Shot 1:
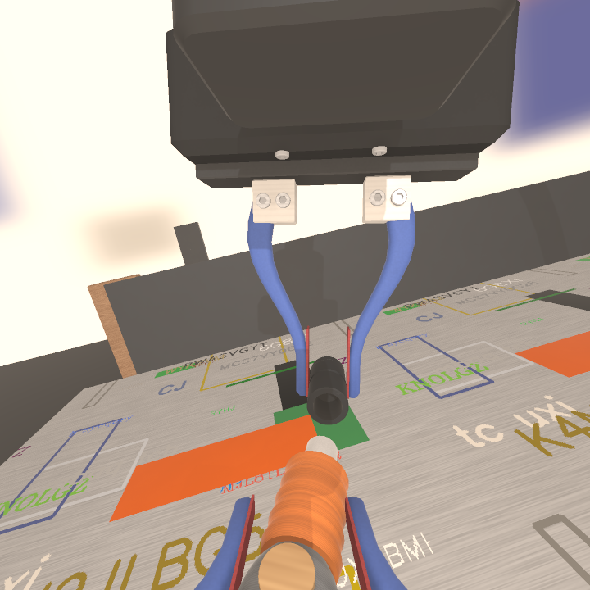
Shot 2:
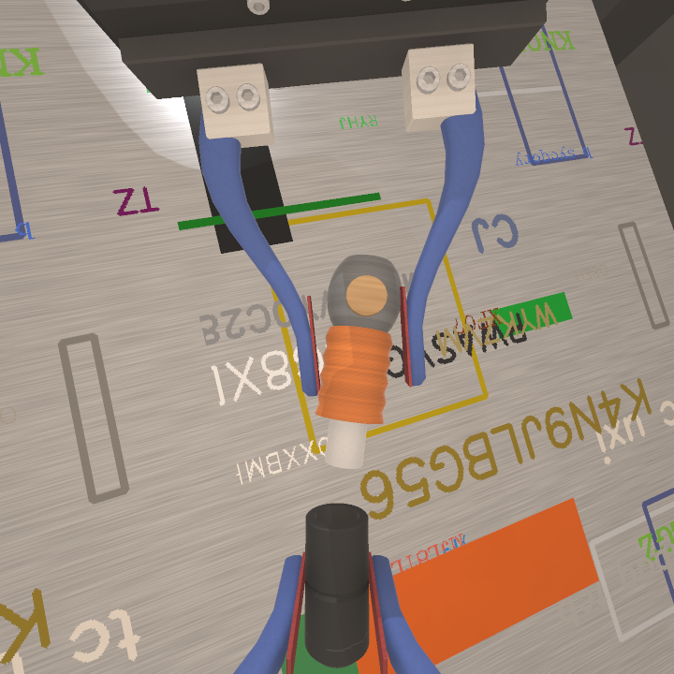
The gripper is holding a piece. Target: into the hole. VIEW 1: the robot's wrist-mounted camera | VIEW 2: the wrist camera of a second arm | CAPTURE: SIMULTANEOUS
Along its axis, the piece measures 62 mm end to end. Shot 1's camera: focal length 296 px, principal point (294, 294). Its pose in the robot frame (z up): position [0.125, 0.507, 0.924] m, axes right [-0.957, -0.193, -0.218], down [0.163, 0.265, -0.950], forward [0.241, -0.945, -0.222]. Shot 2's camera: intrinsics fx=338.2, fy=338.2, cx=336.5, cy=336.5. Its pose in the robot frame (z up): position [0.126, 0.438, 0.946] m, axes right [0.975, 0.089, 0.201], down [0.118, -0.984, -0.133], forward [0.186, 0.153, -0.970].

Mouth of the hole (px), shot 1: (327, 406)
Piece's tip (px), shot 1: (322, 448)
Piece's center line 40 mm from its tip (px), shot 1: (297, 568)
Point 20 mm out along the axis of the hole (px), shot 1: (327, 441)
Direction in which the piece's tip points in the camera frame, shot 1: [0.24, -0.23, 0.94]
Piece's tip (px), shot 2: (343, 463)
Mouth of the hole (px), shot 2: (337, 515)
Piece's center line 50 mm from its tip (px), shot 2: (363, 300)
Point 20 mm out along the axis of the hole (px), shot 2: (337, 437)
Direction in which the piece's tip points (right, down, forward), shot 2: [-0.13, 0.98, -0.12]
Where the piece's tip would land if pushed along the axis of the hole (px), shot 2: (343, 499)
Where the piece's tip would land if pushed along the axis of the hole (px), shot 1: (322, 430)
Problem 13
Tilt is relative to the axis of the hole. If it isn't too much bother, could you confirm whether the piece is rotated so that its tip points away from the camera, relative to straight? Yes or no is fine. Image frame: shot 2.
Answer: No
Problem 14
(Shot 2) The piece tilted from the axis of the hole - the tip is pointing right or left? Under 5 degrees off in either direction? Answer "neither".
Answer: Left
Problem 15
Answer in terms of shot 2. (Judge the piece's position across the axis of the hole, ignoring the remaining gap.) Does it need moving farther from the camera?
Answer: No.
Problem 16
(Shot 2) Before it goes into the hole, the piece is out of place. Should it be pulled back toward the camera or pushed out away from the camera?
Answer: Pulled back
